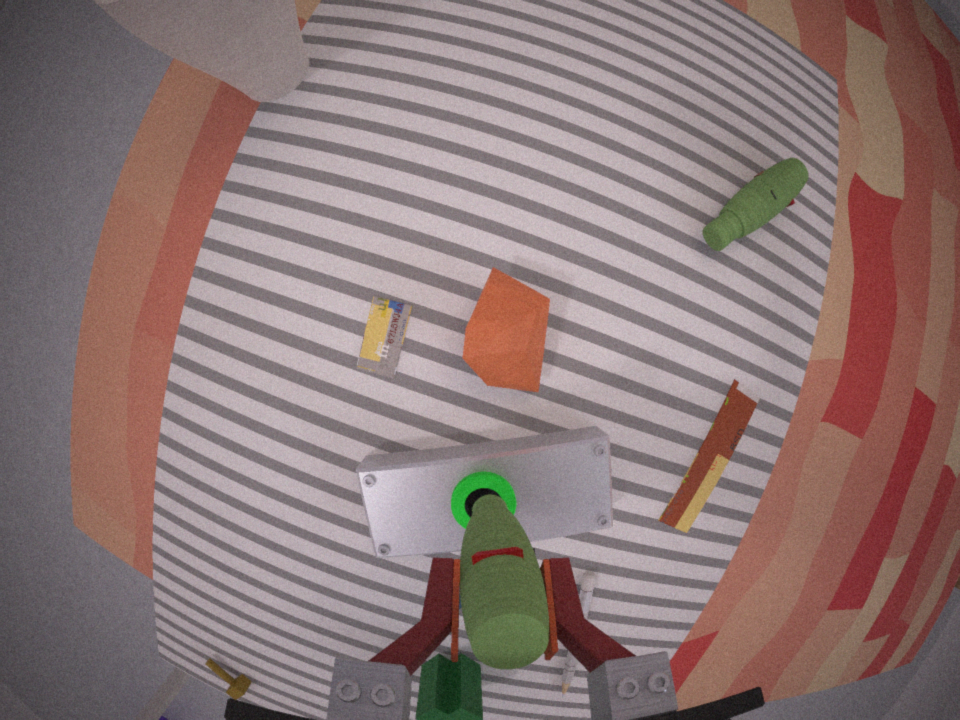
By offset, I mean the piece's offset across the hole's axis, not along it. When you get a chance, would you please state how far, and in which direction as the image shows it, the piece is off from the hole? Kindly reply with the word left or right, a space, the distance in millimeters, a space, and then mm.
right 2.3 mm
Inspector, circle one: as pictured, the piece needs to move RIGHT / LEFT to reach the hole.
Left
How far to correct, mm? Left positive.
2.3 mm
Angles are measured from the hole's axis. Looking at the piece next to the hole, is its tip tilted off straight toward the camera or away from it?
Its tip is tilted off away from the camera.
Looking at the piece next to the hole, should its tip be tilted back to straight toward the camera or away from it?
Its tip should be tilted back toward the camera.
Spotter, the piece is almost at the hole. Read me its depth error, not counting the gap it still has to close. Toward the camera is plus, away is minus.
+1.1 mm
